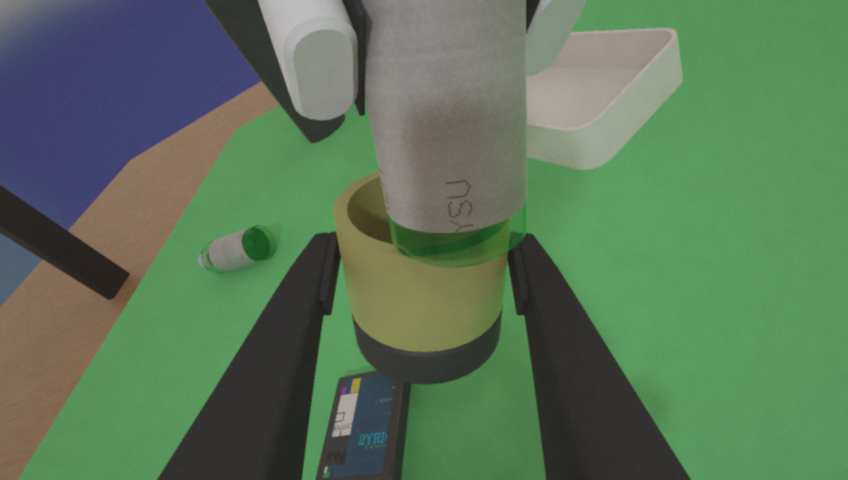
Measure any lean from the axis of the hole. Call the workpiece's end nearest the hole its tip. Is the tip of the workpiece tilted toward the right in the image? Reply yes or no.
yes

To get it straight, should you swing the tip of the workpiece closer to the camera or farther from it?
farther

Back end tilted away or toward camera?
away

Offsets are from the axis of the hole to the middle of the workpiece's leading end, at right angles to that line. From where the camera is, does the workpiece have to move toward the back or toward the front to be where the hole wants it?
back

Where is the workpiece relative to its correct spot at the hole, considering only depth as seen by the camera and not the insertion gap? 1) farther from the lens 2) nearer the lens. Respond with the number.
2

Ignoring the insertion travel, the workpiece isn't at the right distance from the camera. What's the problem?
It's too close to the camera.

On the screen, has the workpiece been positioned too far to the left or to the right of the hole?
It has been positioned too far to the right.

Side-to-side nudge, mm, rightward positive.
-8.7 mm

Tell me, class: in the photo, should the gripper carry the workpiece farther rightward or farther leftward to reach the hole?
It should carry it farther leftward.
